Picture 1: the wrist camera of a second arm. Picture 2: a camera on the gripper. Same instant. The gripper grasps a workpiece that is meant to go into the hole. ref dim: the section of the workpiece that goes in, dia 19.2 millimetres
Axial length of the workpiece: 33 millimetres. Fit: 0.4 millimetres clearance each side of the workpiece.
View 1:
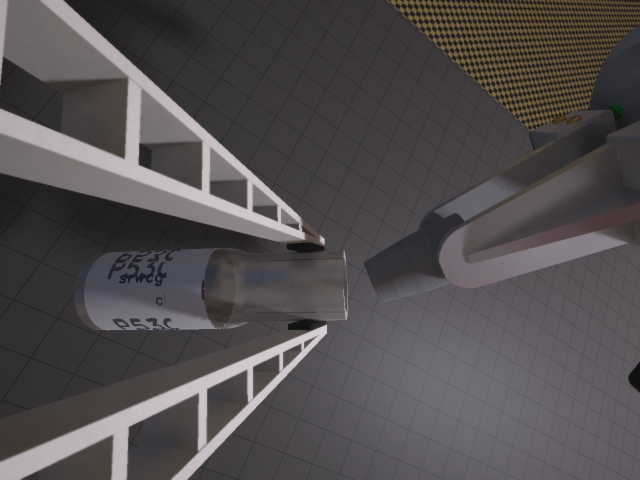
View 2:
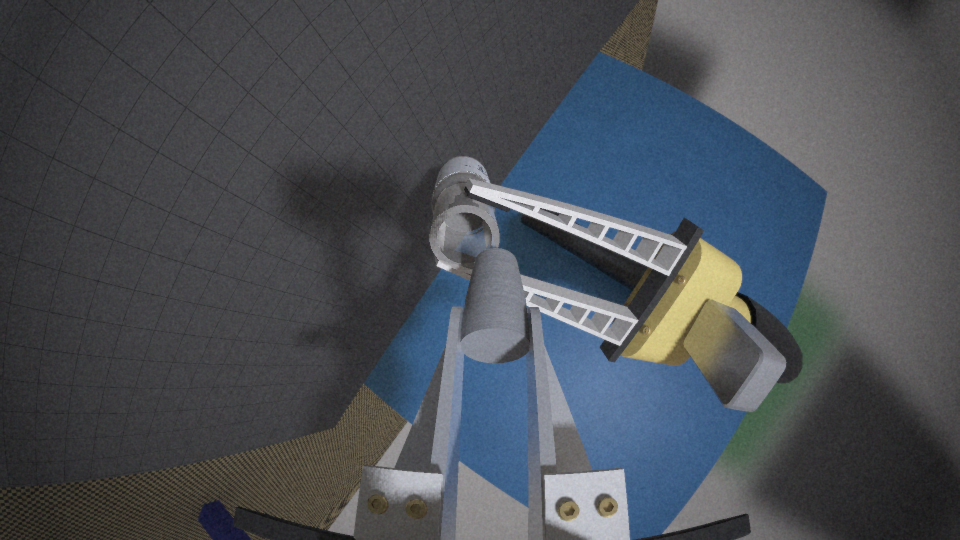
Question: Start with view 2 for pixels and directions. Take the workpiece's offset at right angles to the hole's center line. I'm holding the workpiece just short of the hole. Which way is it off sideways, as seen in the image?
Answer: Right.

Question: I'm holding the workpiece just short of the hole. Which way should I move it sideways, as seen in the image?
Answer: Left.

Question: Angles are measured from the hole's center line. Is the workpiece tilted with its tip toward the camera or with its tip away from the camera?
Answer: It's tilted 20.8° with its tip toward the camera.

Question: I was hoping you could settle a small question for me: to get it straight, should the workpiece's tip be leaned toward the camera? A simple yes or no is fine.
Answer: No

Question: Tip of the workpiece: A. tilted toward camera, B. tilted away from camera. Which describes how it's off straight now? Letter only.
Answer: A

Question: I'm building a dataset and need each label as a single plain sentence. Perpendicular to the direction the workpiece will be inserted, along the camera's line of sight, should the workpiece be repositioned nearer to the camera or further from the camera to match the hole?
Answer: It should be repositioned nearer to the camera.

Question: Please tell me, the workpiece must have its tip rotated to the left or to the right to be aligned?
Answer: To the left.

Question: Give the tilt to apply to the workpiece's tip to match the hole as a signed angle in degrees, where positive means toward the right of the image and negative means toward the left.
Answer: -6.9°

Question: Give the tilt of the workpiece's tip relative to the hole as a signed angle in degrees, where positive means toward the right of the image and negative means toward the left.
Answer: +6.9°
